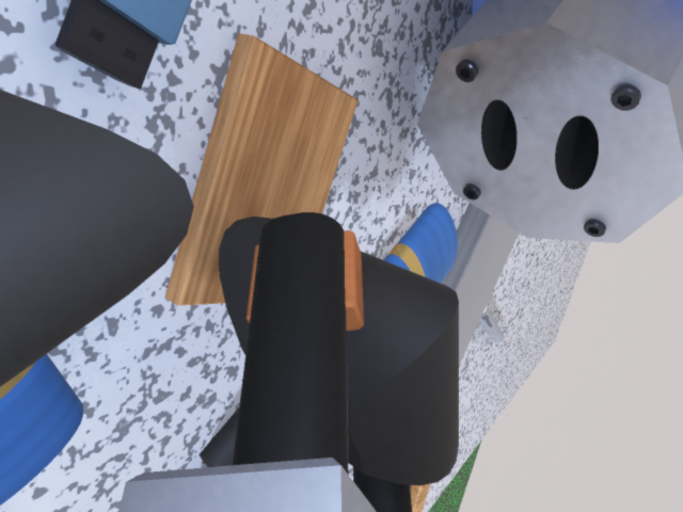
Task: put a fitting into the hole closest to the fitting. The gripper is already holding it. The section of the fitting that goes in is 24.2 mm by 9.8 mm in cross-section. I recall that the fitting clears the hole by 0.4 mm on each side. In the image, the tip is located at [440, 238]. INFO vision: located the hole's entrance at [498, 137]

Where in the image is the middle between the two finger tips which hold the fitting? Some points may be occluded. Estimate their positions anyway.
[349, 340]
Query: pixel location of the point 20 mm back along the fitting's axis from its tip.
[397, 294]
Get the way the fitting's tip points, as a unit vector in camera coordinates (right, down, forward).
[0.58, -0.65, 0.49]
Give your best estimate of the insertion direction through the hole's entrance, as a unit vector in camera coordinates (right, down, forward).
[0.56, -0.72, 0.41]
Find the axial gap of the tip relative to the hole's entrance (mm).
39
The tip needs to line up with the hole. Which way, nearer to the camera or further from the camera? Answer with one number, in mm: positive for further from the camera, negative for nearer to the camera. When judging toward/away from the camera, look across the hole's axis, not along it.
1
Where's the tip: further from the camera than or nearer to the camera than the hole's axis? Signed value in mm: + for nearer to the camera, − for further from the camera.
1
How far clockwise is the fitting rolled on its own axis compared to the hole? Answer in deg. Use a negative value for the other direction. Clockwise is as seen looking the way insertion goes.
0
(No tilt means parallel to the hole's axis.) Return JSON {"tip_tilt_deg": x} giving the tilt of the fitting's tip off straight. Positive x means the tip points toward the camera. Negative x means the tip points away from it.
{"tip_tilt_deg": -5}
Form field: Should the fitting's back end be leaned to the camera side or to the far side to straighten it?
The back end should be leaned 5° to the far side.
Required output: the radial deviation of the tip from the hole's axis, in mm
3
